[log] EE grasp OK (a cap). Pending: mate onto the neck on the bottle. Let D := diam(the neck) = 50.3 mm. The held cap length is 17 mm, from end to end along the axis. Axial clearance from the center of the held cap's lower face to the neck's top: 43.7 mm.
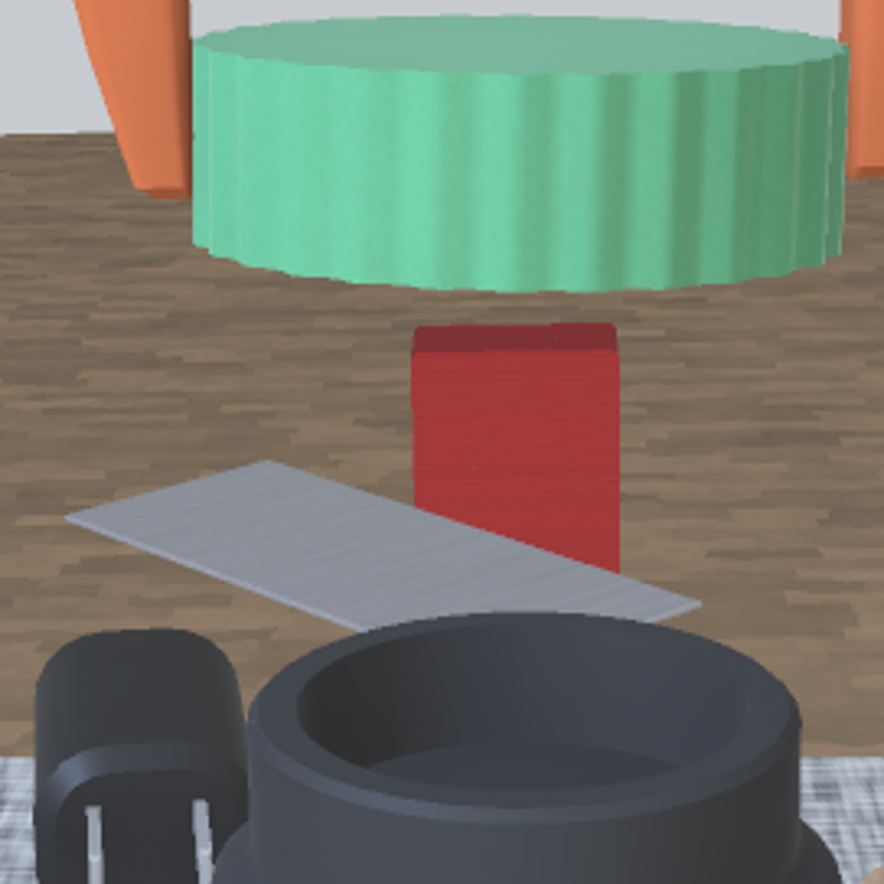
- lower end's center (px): (514, 238)
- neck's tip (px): (521, 702)
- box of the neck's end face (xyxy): [259, 611, 789, 808]
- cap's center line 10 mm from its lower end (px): (516, 123)
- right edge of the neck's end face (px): (788, 700)
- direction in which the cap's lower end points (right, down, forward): [0.00, 0.98, 0.22]
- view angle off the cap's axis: 81°
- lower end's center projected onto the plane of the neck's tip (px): (520, 707)
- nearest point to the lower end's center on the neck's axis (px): (515, 234)
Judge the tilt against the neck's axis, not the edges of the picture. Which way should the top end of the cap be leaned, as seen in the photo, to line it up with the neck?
Left
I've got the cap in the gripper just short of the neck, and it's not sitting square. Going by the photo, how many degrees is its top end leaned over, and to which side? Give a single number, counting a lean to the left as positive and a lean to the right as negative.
-2°
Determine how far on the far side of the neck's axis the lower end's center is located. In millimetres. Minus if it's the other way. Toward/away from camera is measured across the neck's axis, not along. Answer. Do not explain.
-1.3
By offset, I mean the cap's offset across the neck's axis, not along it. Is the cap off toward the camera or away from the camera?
toward the camera
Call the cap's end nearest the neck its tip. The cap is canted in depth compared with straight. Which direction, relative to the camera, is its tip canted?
Toward the camera
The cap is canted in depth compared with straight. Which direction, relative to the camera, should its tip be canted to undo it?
Away from the camera
